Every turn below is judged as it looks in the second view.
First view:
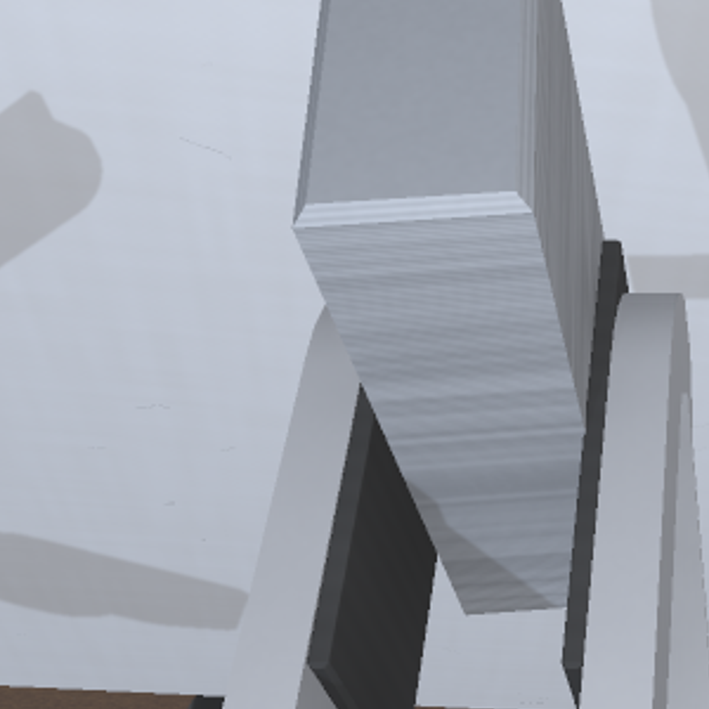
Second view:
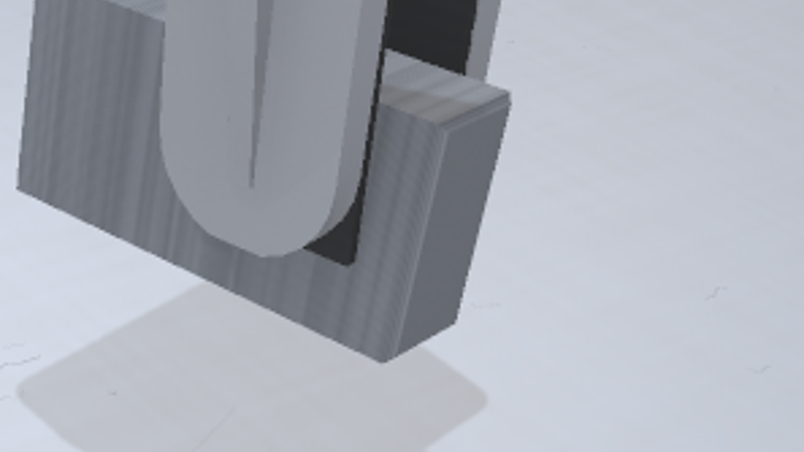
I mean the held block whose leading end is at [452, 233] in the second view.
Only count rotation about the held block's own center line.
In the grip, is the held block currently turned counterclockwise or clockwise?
clockwise
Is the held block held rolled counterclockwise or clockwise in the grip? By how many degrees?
clockwise, 4.7°
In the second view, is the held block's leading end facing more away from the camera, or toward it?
toward
